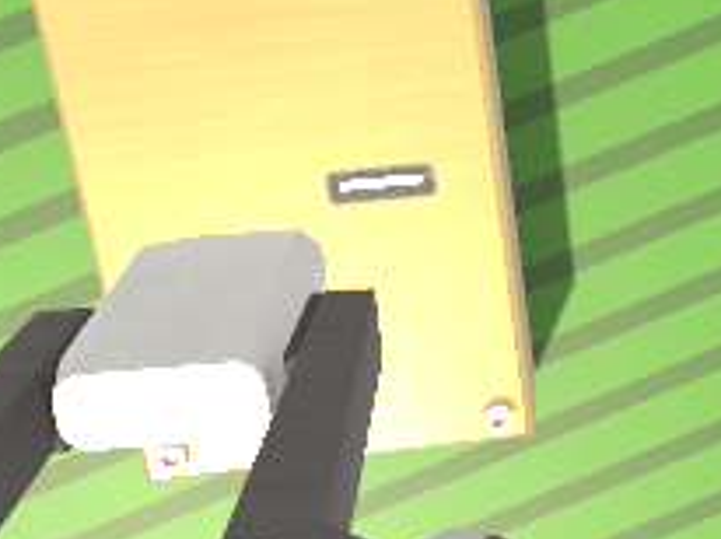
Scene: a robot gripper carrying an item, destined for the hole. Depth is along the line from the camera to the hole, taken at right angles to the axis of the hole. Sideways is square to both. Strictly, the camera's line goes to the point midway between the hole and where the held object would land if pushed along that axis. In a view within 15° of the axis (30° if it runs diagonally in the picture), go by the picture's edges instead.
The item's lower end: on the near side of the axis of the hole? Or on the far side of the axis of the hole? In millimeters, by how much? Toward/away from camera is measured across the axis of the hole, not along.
1 mm to the near side
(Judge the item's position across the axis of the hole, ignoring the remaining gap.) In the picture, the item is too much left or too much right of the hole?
Too much left
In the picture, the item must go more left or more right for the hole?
More right
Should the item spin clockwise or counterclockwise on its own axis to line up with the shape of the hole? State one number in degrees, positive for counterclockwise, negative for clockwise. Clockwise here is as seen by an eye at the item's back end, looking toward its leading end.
2
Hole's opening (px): (381, 184)
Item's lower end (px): (243, 248)
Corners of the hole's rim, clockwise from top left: (327, 174), (430, 164), (434, 192), (332, 203)
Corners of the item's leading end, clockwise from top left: (176, 236), (305, 226), (309, 260), (182, 269)
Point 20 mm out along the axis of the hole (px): (367, 230)
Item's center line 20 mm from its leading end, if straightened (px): (209, 314)
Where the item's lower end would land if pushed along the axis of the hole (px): (295, 147)
